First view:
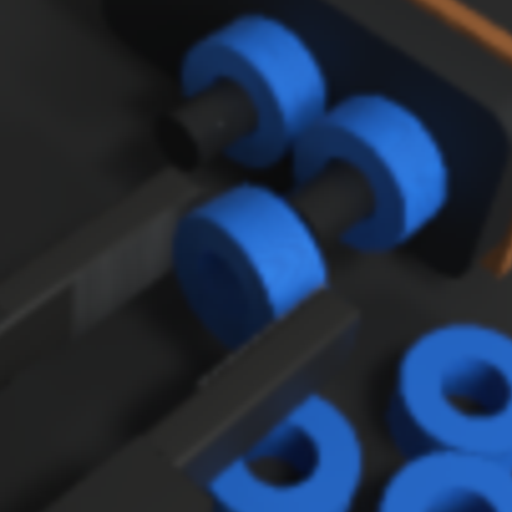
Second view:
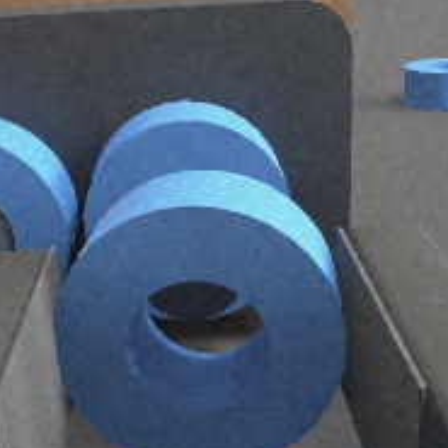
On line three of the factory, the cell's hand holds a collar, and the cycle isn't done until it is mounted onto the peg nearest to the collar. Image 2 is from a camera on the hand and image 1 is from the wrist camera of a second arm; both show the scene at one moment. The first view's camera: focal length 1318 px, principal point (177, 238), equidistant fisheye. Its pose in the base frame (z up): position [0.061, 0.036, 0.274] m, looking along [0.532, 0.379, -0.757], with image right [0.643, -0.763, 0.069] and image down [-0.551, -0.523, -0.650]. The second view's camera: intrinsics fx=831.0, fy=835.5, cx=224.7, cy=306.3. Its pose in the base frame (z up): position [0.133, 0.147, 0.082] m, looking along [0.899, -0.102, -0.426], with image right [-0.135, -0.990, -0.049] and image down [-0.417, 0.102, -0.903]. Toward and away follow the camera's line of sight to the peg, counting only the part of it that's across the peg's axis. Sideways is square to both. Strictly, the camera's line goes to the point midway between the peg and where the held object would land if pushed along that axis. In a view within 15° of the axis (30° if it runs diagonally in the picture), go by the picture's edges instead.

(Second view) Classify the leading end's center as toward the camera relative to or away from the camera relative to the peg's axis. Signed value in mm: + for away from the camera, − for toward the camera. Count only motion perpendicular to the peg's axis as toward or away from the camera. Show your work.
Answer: The second view: leading end at (207, 296), peg at (191, 272)
The first view: leading end at (273, 256), peg at (293, 231)
Let g be the gap along the axis, d the offset away from the second view's camera, and s the offset to the right in the second view
s ≈ 2.1 mm
In the second view it looks 3.6 mm out along the axis: 0.39 g + 0.92 d - 0.02 s = 3.6
In the first view it looks 7.5 mm out along the axis: 0.83 g + 0.51 d - 0.24 s = 7.5
Solving: g = 9.8 mm, d = -0.2 mm
=> -0.2
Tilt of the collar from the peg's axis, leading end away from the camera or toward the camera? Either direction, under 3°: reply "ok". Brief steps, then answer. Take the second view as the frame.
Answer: If it were straight, the collar would be seen about 24° from end-on
It's seen about 24° from end-on
Its tail end leans 24 - 24 = 0°
=> ok
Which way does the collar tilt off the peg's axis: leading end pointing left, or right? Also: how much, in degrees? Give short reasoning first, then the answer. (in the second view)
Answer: Leading end at (207, 296)
10 mm back along its center line: (201, 326)
If it were straight, that would be at (210, 327)
The difference has a component of 8.0 px left
At about 7.48 px/mm, that's 8.0 / 7.48 = 1.1 mm
Its tail end leans asin(1.1 / 10) = 6° that way, so its leading end points right
=> right, 6°
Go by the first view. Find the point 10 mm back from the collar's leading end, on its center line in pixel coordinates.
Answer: (242, 274)
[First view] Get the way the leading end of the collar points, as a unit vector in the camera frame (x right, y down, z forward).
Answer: [0.77, -0.43, 0.47]
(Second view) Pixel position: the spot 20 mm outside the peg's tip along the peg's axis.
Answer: (194, 330)
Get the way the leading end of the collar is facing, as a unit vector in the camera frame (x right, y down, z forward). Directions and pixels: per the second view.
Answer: [0.05, -0.41, 0.91]
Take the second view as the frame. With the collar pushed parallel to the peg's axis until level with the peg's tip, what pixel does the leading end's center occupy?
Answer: (205, 270)
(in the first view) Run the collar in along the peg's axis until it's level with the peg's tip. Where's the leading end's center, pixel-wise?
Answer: (299, 235)
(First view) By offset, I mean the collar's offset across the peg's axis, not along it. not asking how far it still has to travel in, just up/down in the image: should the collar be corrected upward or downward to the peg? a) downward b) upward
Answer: b
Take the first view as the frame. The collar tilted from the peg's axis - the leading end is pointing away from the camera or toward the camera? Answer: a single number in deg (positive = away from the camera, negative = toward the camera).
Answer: -2
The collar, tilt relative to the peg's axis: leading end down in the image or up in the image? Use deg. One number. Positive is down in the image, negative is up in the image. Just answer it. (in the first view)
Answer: 6
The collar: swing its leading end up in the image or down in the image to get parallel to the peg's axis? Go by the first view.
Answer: up
